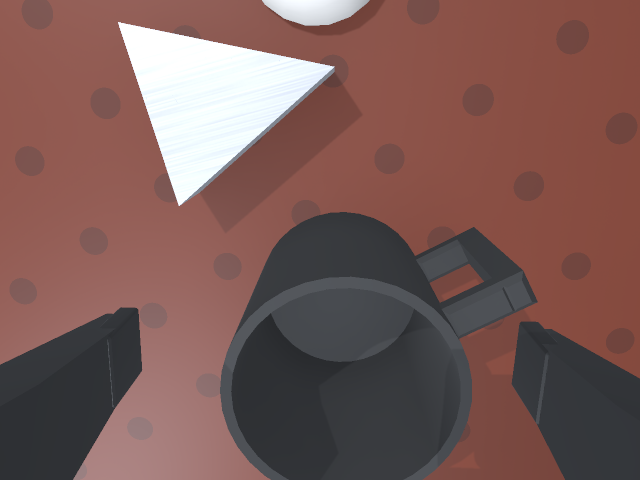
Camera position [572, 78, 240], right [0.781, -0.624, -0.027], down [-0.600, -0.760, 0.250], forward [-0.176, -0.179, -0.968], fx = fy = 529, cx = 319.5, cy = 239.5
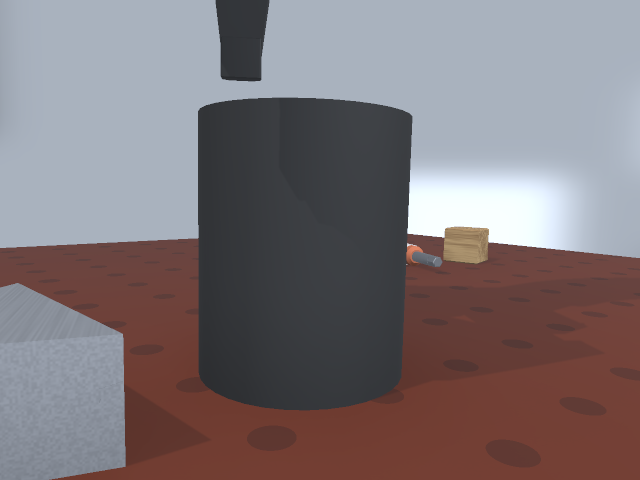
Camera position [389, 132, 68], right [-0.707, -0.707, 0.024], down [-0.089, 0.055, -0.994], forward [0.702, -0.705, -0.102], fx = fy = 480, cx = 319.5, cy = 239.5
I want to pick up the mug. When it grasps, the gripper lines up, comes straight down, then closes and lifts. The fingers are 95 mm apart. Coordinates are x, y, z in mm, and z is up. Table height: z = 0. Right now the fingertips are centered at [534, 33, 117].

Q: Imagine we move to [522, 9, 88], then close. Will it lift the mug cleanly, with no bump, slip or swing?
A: Yes.

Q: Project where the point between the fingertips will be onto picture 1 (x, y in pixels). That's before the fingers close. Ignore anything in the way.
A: [344, 381]

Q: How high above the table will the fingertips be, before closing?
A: 88 mm

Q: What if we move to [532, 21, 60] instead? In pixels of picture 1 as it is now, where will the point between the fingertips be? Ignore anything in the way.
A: [346, 302]

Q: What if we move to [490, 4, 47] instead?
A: [289, 381]

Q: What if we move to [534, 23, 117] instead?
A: [350, 373]

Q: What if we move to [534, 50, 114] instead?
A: [283, 290]

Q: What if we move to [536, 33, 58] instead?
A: [335, 269]

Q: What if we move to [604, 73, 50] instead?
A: [417, 55]

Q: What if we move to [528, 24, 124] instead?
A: [328, 397]
